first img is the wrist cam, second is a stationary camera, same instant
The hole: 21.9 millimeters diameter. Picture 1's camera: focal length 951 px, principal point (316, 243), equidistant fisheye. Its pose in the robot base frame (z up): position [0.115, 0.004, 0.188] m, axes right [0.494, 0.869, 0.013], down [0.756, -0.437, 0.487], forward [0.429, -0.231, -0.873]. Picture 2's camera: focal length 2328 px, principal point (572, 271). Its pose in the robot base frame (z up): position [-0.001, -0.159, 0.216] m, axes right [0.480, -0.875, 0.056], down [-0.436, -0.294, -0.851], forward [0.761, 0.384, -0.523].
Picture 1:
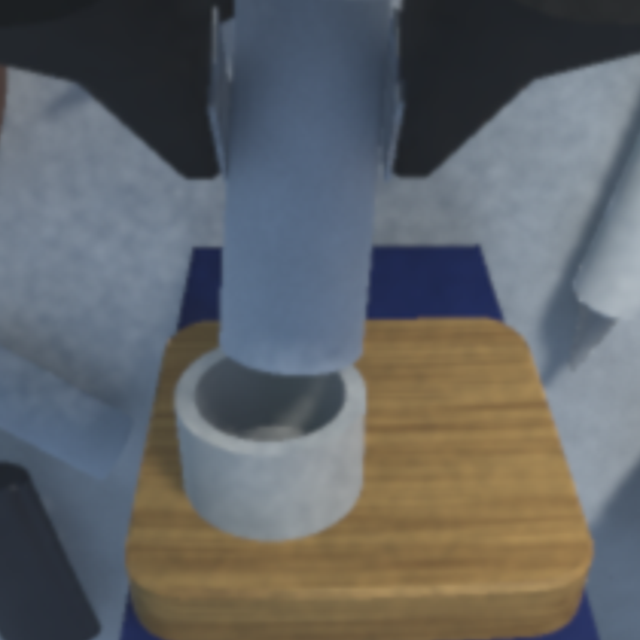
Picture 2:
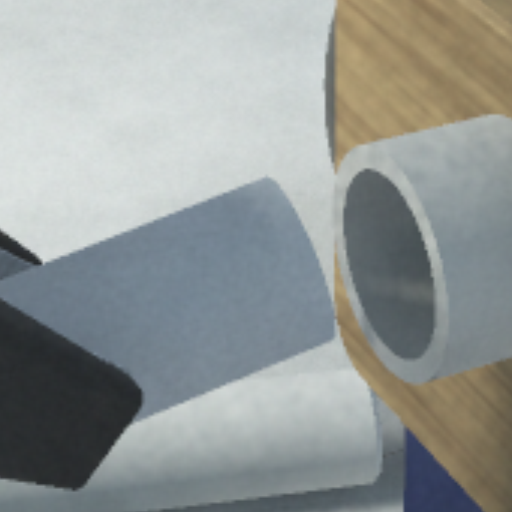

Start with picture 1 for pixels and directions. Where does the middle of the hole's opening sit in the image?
(270, 391)
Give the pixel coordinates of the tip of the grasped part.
(291, 344)
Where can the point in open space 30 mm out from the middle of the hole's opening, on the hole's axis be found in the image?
(263, 203)
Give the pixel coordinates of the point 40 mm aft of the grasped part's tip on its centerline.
(310, 46)
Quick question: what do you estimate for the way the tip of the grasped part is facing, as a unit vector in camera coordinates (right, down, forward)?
[-0.07, 0.95, 0.30]
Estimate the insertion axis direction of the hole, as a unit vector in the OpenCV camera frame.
[0.00, 0.87, 0.49]
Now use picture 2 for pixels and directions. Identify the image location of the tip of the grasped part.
(298, 259)
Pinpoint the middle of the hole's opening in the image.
(388, 265)
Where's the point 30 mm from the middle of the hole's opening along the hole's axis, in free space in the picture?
(134, 332)
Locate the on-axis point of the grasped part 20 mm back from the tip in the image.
(127, 328)
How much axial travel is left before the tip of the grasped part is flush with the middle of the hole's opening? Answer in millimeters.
9.4 mm
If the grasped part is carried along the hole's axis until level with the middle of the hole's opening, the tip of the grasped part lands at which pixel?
(375, 239)
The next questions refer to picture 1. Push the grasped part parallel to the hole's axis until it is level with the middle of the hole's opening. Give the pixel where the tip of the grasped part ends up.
(292, 399)
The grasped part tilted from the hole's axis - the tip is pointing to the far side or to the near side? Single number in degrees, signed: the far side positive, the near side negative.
-12
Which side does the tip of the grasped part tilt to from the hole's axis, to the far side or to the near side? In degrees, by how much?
near side, 12°
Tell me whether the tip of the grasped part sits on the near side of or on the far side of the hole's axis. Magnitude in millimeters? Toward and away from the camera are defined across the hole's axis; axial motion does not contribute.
near side, 1.8 mm
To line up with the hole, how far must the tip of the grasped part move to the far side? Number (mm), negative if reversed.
1.8
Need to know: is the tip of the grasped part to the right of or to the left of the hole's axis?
right
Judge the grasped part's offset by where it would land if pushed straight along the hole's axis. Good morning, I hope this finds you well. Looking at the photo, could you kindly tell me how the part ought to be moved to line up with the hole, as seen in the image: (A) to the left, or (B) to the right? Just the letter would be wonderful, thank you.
A
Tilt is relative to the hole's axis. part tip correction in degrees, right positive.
4
